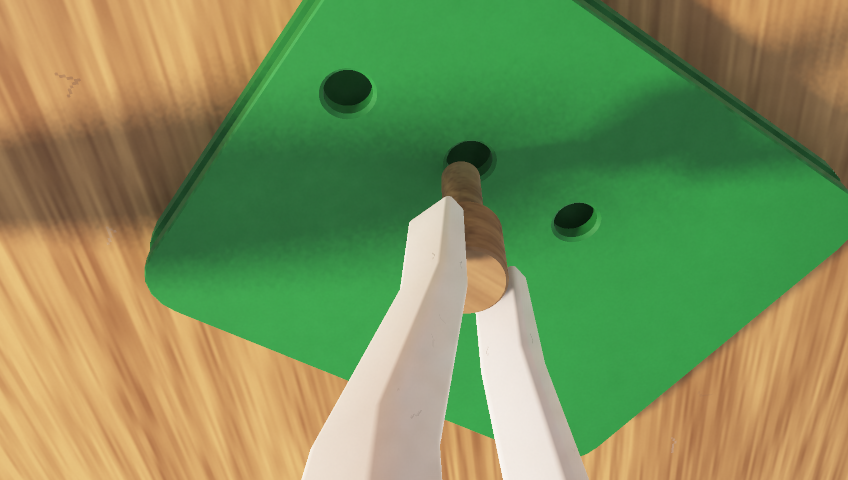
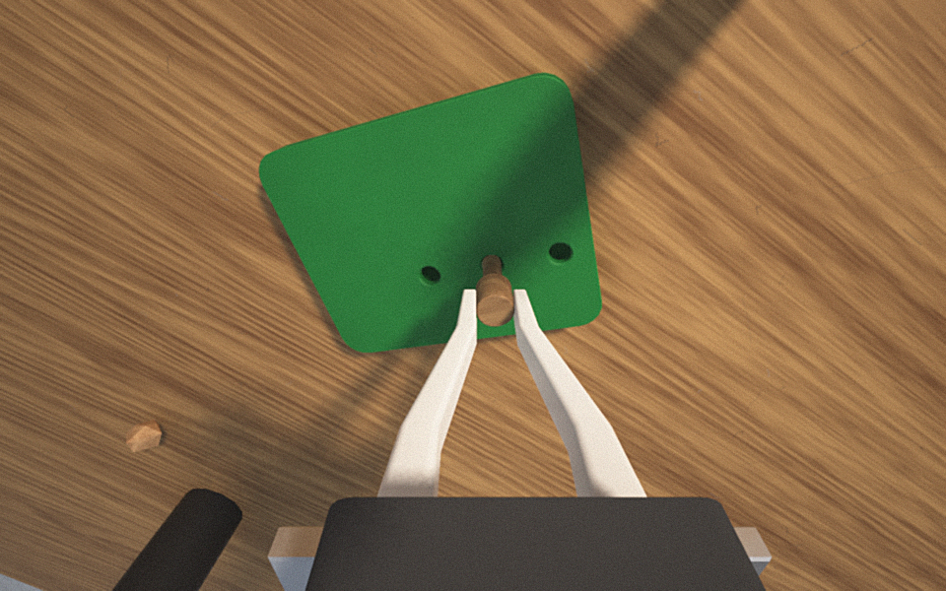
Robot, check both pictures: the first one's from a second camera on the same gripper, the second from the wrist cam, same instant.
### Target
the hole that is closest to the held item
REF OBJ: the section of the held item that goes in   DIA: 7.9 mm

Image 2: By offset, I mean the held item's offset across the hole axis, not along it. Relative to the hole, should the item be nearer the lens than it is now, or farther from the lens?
Farther
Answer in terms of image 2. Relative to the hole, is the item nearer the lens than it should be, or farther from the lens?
Nearer
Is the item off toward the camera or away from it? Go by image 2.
toward
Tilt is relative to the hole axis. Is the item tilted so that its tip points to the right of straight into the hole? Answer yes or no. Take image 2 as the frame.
no
